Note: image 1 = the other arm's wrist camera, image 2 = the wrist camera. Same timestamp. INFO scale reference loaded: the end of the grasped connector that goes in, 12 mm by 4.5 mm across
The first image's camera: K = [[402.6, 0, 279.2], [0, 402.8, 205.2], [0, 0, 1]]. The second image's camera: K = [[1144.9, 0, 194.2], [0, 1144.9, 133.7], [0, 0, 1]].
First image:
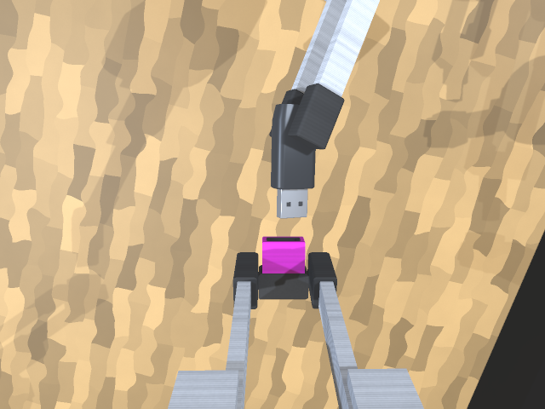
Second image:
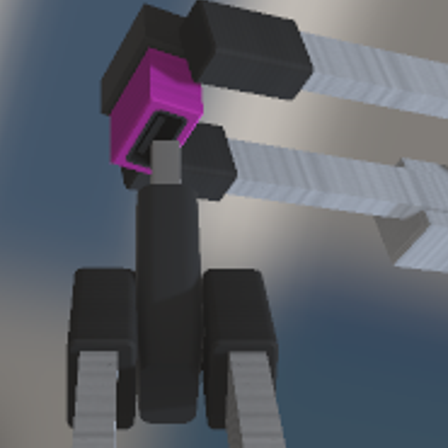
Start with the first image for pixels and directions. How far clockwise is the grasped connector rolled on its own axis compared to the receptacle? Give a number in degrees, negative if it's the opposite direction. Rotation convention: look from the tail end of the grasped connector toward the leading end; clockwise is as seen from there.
-23
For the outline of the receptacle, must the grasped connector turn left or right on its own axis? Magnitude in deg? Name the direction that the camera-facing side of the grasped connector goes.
Left, 23°
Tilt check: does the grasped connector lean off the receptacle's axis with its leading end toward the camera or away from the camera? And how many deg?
Toward, 1°
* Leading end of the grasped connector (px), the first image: (291, 217)
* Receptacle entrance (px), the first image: (283, 239)
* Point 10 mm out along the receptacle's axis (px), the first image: (283, 215)
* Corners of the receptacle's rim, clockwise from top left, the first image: (268, 237), (298, 237), (298, 240), (268, 240)
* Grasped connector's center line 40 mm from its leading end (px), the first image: (294, 117)
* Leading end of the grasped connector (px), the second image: (164, 165)
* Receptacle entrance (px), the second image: (156, 140)
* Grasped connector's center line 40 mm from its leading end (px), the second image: (168, 367)
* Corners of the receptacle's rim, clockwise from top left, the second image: (157, 111), (184, 120), (154, 167), (128, 159)
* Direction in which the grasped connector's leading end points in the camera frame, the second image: [-0.03, -0.69, 0.73]
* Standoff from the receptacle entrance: 9.3 mm
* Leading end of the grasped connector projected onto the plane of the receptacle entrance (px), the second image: (163, 126)
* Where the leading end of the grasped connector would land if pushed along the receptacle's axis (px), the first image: (291, 239)
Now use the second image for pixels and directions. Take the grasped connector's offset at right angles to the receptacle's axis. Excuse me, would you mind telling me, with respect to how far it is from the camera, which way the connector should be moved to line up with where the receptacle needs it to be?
Farther from the camera
